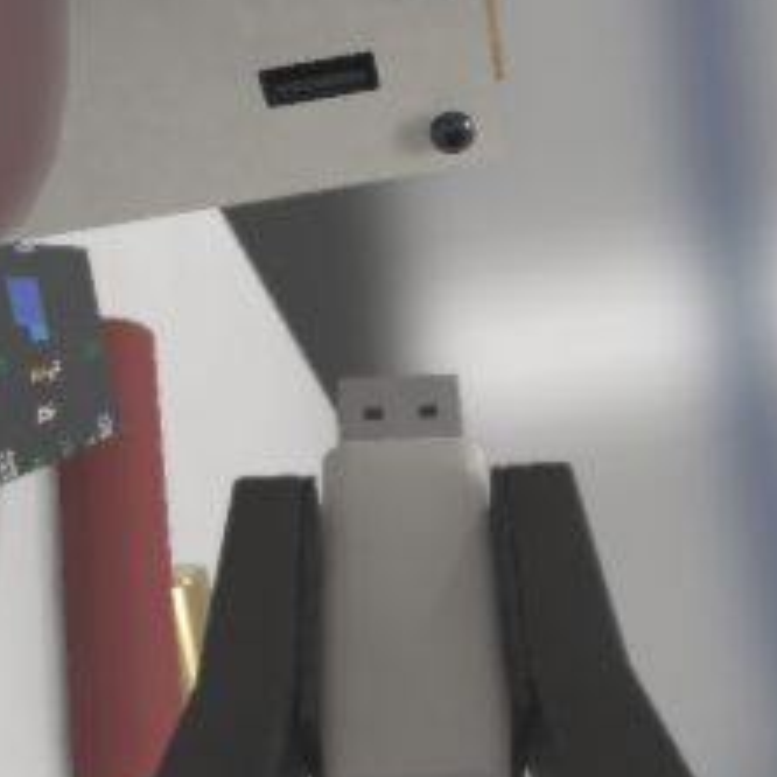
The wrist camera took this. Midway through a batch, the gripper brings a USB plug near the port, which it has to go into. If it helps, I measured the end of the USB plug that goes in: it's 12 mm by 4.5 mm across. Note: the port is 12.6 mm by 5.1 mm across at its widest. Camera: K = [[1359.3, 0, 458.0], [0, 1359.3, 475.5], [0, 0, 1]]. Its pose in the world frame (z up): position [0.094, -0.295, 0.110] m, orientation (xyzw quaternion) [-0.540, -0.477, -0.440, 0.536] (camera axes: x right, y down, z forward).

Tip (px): (399, 391)
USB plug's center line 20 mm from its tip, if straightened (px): (416, 556)

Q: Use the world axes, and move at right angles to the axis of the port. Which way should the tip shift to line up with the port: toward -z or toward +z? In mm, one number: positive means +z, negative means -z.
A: -4
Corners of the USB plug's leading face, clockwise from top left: (338, 377), (458, 371), (459, 405), (341, 410)
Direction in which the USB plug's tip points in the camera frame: [-0.06, -0.70, 0.71]

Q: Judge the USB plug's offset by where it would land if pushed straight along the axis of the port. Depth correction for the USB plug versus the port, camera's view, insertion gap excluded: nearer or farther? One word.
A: nearer

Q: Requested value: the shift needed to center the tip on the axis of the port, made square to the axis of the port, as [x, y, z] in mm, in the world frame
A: [-7.9, -11.5, -3.8]
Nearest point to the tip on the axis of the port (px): (335, 302)
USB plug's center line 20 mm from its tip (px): (406, 537)

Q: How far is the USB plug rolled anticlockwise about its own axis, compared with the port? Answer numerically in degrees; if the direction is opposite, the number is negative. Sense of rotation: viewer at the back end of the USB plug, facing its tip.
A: -8

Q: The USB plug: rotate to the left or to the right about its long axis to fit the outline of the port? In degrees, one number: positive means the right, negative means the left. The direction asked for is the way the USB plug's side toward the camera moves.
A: -8
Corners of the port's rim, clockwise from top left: (255, 70), (372, 50), (381, 89), (267, 108)

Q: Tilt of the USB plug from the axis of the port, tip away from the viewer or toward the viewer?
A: Away

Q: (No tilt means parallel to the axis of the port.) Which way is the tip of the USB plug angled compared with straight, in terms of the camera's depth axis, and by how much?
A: Away from the camera, 9°

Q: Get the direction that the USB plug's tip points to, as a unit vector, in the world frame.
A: [-0.73, 0.69, 0.02]
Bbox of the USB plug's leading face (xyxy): [338, 371, 459, 410]
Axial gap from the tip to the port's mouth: 33 mm
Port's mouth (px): (319, 80)
